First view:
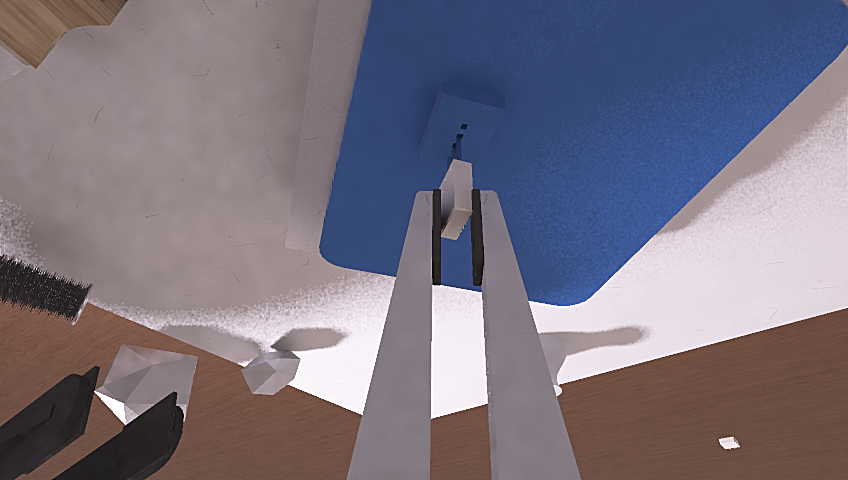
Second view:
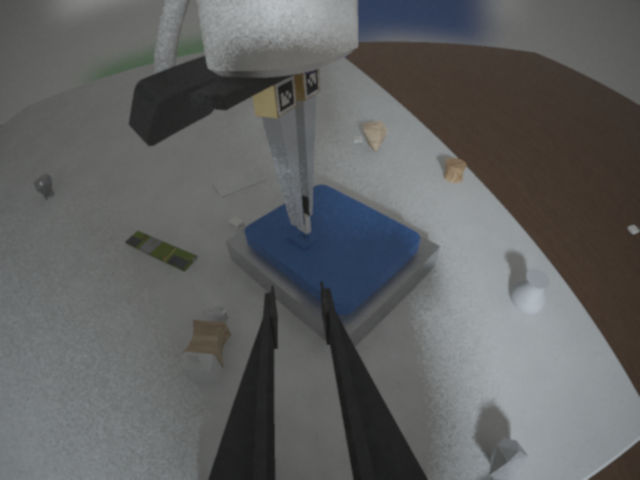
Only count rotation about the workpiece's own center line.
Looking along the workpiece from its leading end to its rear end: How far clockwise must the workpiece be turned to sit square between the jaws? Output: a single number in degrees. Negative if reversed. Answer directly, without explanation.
19
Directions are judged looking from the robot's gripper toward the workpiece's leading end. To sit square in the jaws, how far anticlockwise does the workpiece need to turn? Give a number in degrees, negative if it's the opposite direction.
19
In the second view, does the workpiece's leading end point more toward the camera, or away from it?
Away
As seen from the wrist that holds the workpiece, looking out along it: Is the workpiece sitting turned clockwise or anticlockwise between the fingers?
Clockwise
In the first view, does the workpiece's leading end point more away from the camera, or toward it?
Away
